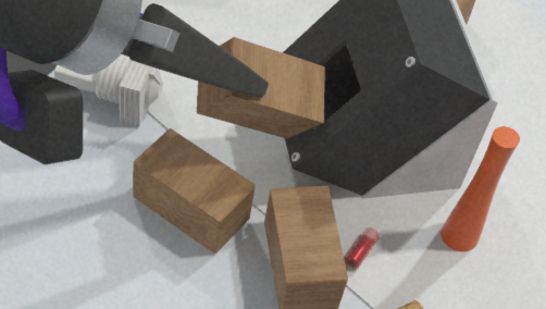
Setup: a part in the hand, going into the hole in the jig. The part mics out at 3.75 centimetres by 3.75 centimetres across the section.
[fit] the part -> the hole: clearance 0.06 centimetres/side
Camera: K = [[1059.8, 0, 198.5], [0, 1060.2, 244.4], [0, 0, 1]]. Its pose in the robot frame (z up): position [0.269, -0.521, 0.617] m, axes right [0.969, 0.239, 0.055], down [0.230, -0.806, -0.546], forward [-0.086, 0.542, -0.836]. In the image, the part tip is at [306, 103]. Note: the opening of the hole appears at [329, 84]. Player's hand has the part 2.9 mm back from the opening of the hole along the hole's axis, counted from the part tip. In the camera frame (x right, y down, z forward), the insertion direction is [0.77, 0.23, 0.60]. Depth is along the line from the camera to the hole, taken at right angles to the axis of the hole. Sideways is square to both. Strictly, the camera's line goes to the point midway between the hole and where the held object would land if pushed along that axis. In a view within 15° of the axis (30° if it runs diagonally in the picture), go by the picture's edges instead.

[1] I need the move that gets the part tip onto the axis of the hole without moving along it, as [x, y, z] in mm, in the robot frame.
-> [9.6, 6.3, 15.7]
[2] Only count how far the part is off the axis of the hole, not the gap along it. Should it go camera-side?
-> Yes.
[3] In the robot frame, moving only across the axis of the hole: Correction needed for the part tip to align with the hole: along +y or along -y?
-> +y
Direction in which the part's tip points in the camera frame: [0.84, 0.17, 0.52]
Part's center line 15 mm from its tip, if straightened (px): [289, 96]
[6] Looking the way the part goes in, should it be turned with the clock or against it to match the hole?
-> Against it
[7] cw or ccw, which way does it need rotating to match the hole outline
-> ccw
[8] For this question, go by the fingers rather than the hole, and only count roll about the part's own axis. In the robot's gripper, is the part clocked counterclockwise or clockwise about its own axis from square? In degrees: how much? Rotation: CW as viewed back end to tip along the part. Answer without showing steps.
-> 28.5 degrees counterclockwise
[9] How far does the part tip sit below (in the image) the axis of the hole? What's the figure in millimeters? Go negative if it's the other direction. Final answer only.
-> 16.8
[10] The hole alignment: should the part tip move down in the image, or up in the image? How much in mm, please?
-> 16.8 mm up
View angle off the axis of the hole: 49.9 degrees
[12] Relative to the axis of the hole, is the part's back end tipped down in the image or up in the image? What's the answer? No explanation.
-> Down
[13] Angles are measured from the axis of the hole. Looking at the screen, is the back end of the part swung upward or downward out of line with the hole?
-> downward
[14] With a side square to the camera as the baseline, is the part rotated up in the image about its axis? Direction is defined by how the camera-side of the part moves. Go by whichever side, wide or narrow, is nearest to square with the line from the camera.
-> Yes
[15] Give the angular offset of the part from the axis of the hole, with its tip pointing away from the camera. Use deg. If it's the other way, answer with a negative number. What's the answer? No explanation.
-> -4.3
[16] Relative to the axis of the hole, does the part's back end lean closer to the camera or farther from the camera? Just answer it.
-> Farther
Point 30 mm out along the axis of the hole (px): [295, 69]
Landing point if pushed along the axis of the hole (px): [309, 105]
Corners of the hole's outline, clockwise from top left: [302, 80], [344, 43], [359, 89], [315, 126]
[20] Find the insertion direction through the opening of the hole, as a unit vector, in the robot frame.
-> [0.75, 0.32, -0.58]
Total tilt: 7.0 degrees
